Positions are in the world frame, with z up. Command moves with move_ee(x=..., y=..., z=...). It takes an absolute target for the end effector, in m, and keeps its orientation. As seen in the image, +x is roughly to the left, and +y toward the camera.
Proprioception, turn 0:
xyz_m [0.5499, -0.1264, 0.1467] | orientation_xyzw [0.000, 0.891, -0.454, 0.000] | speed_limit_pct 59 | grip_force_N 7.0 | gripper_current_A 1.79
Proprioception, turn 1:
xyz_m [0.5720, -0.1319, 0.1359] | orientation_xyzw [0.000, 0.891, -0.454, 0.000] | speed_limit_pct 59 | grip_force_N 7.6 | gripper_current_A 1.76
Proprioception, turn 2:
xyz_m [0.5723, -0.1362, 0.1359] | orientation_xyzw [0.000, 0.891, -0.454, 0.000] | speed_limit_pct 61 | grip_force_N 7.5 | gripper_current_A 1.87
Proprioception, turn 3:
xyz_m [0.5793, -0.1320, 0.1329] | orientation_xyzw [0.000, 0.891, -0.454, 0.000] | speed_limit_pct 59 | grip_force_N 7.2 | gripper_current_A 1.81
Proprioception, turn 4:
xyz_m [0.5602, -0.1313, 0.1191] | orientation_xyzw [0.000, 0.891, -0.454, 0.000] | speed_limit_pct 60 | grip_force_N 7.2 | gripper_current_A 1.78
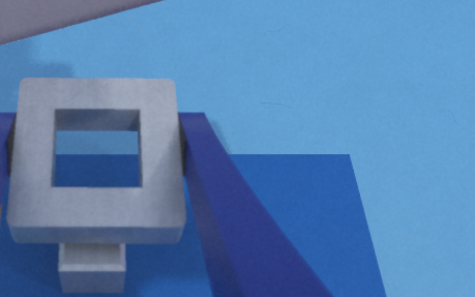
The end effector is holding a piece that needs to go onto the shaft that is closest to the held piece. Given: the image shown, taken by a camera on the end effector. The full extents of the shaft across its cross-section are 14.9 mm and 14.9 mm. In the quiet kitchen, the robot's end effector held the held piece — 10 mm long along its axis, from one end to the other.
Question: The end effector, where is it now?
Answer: [0.5602, -0.1313, 0.1191]
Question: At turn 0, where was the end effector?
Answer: [0.5499, -0.1264, 0.1467]
